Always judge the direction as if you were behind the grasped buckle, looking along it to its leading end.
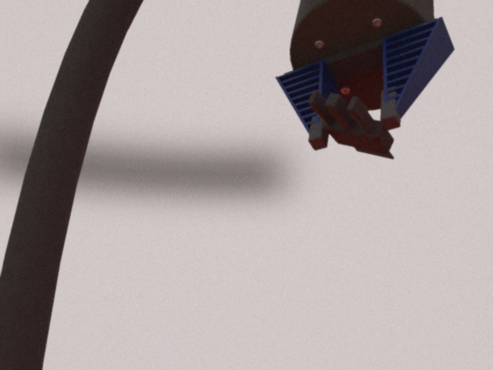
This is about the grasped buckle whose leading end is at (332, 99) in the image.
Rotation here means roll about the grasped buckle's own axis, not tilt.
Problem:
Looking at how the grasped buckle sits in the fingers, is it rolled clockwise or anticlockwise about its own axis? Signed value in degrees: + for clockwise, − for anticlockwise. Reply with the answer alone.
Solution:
-28.0
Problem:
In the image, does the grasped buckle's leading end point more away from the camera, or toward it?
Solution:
toward
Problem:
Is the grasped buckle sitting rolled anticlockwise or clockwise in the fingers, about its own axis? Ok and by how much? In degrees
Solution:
anticlockwise, 28.0°
